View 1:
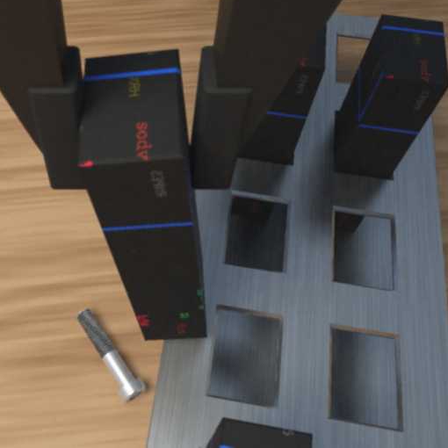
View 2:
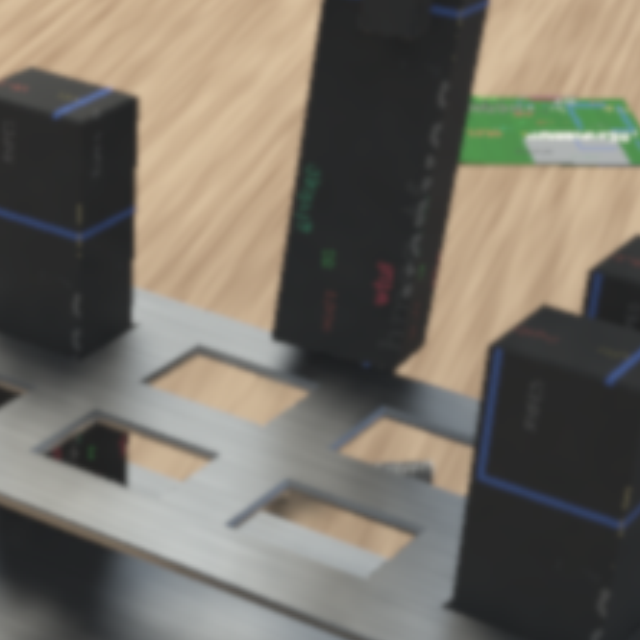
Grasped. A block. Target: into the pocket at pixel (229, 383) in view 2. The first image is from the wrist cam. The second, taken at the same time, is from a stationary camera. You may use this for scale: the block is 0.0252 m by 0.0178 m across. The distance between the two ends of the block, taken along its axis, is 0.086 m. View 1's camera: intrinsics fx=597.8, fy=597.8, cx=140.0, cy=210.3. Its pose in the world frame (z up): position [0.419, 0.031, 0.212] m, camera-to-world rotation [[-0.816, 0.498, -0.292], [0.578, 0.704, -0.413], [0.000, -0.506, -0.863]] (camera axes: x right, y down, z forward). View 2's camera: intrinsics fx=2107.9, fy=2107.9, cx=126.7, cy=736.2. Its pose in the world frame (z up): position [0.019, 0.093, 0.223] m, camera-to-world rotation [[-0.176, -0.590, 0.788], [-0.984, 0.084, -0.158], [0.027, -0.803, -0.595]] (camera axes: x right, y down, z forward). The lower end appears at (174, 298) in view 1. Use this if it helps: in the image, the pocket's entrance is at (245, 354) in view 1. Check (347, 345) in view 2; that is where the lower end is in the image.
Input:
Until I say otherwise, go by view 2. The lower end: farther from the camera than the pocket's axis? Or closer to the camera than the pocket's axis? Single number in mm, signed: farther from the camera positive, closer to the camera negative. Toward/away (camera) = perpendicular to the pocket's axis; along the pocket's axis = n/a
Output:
14
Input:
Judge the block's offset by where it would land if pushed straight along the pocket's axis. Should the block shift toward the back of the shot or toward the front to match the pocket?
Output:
Toward the front
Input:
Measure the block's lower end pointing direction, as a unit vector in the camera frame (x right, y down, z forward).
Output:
[-0.11, 0.86, 0.50]
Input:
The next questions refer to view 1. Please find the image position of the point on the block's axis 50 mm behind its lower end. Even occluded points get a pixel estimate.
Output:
(154, 210)
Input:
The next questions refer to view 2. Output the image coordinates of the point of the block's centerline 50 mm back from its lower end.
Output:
(393, 78)
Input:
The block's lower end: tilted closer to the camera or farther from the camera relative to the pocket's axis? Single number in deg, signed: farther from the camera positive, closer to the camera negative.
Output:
-7
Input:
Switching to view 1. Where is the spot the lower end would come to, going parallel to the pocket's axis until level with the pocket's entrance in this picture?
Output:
(174, 302)
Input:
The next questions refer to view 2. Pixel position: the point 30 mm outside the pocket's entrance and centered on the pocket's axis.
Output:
(239, 231)
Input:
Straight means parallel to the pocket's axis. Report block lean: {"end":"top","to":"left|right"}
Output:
{"end":"top","to":"right"}
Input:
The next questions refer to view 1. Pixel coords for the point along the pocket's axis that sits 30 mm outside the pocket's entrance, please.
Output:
(264, 317)
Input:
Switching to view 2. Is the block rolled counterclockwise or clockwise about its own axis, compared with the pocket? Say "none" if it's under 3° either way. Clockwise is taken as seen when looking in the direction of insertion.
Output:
counterclockwise
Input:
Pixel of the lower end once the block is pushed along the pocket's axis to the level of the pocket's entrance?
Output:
(346, 358)
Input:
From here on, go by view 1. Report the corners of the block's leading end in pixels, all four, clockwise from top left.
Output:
(146, 264), (200, 260), (205, 336), (147, 339)
